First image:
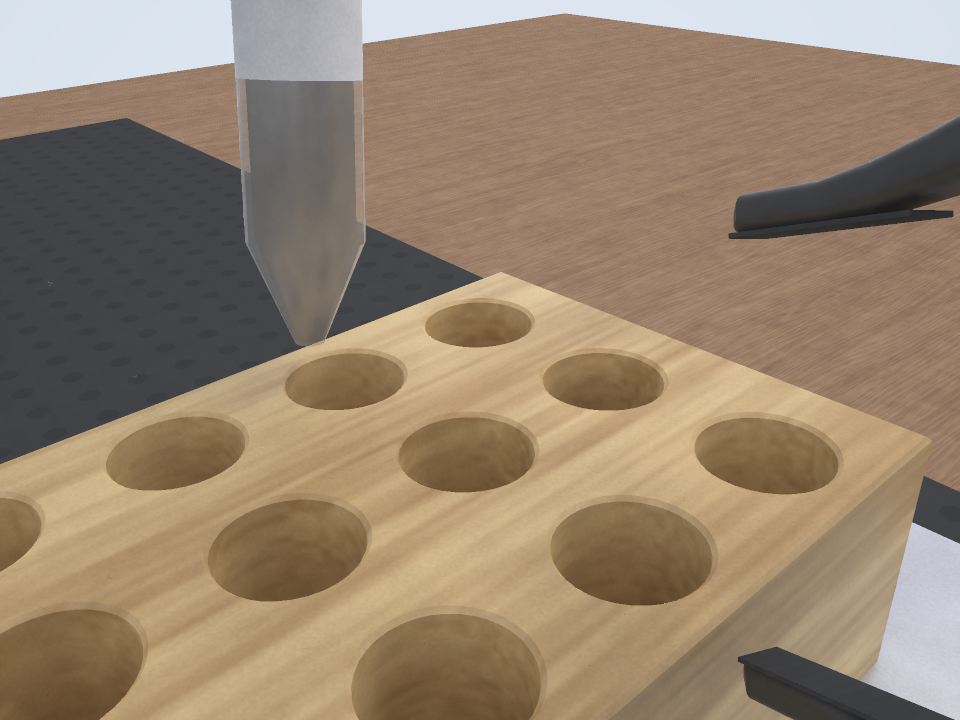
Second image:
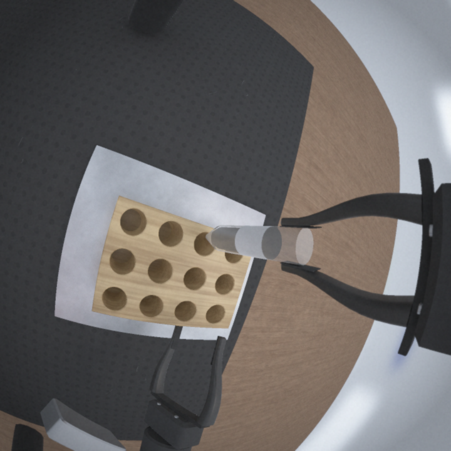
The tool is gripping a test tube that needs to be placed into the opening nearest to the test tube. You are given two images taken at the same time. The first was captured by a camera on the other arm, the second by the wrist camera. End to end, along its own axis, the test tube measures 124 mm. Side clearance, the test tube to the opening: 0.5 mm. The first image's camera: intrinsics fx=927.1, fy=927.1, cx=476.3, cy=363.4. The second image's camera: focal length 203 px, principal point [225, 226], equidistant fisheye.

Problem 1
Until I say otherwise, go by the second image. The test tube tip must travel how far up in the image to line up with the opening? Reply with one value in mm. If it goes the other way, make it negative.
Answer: -9.5
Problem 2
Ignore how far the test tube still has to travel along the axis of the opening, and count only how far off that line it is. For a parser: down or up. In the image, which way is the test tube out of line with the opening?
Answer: up
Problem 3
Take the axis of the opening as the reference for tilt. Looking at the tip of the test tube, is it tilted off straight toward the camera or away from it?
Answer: Toward
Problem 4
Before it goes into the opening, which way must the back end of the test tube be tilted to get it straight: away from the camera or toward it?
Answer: The back end must be tilted 8° toward the camera.
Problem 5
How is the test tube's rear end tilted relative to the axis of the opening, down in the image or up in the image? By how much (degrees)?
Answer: 5° up
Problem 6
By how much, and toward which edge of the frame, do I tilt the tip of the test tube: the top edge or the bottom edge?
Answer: 5° toward the top edge
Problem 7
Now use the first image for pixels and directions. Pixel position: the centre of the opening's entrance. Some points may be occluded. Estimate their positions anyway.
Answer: [344, 377]
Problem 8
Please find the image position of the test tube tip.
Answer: [309, 342]
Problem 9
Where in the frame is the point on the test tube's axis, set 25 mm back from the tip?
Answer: [306, 241]
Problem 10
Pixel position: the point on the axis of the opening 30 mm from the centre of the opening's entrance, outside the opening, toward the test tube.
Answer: [332, 263]
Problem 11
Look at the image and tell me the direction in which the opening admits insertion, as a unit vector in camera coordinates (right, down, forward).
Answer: [0.02, 0.88, 0.47]
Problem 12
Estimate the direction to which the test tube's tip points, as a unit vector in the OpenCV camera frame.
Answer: [-0.02, 0.95, 0.32]
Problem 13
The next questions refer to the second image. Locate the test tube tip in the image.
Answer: [208, 236]
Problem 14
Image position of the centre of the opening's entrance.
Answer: [205, 244]
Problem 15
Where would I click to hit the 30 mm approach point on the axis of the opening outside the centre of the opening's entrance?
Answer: [216, 248]
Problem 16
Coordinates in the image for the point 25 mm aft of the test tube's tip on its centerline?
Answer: [221, 238]
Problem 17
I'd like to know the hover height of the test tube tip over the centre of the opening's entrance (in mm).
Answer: 7.3
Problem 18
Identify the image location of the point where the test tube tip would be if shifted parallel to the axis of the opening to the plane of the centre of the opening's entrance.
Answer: [205, 236]
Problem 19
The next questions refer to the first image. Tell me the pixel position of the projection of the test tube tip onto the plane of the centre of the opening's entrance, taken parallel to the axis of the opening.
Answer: [313, 368]
